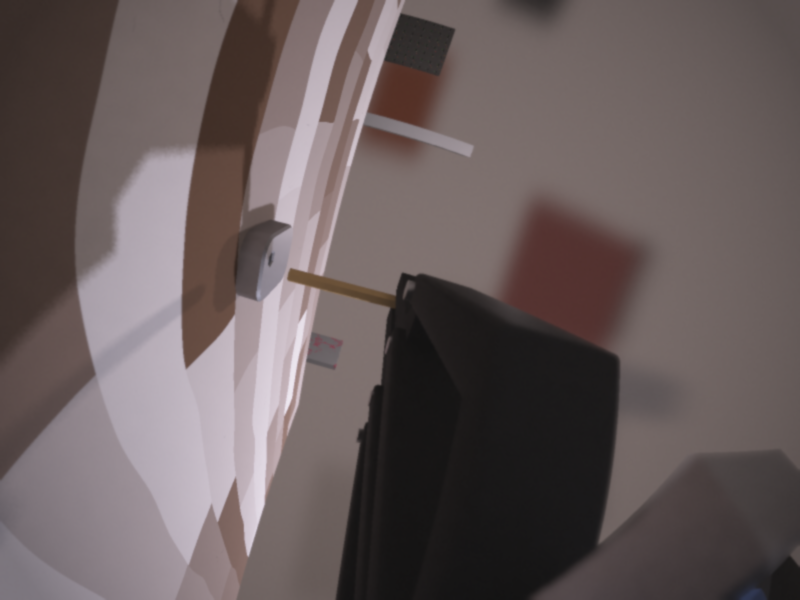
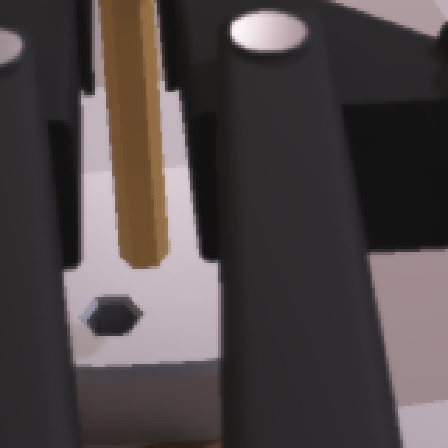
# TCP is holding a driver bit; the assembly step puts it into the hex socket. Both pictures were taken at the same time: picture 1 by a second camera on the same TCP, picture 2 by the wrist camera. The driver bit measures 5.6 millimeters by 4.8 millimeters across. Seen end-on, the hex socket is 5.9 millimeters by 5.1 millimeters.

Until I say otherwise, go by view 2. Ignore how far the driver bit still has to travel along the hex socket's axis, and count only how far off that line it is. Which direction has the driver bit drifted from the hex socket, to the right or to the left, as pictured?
It has drifted to the right.
